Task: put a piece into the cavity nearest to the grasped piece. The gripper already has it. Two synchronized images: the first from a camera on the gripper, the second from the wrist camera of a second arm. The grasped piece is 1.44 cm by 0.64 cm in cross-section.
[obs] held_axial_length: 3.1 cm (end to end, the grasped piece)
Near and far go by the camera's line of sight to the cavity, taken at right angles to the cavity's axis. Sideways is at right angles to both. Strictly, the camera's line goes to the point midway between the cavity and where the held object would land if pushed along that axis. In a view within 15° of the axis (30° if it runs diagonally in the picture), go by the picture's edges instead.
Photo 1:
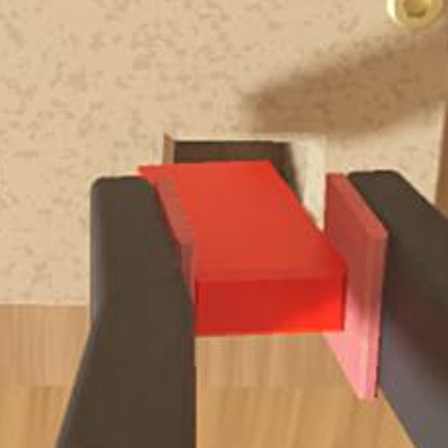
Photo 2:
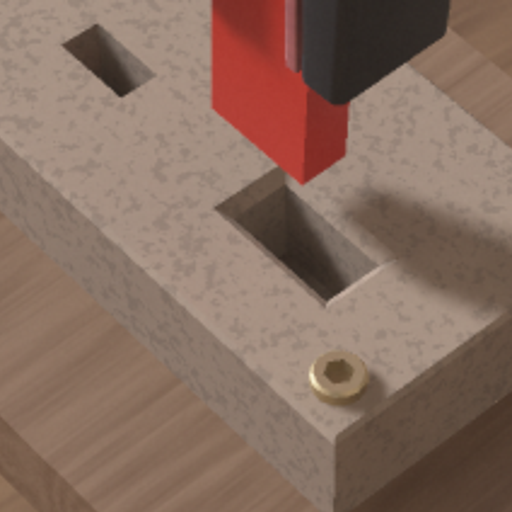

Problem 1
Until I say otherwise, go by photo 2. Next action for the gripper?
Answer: Swing the piece's back end 2° left, pivoting on its leading end. Shift the piece 2.9 mm right and 5.9 mm closer to the camera. Then slide it straight in.

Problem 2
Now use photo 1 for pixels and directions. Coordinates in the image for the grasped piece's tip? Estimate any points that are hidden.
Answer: x=200, y=188

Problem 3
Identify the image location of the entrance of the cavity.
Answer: x=242, y=176

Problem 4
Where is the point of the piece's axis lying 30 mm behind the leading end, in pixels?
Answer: x=266, y=299

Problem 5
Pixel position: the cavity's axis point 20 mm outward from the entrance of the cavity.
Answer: x=278, y=243

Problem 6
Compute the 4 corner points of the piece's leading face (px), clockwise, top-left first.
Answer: x=142, y=169, x=259, y=165, x=258, y=208, x=141, y=212

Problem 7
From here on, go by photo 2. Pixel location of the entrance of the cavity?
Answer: x=305, y=232

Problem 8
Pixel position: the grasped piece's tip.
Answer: x=278, y=136

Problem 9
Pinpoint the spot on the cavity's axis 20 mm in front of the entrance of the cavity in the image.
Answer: x=305, y=100

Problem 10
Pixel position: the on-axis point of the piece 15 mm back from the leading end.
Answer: x=282, y=33

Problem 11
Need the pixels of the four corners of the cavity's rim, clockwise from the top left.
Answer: x=232, y=209, x=285, y=174, x=379, y=256, x=326, y=293

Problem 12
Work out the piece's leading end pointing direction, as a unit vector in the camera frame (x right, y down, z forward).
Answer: [-0.08, 0.47, 0.88]

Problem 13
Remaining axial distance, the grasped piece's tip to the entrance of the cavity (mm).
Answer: 8.6 mm

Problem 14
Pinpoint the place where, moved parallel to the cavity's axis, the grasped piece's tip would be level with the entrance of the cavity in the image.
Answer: x=279, y=192

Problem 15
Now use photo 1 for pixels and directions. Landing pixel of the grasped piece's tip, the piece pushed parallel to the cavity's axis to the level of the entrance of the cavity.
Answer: x=188, y=162

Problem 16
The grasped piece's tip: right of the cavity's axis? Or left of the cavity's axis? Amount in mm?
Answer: Left, 4.8 mm

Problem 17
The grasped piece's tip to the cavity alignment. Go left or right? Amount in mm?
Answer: Right, 4.8 mm
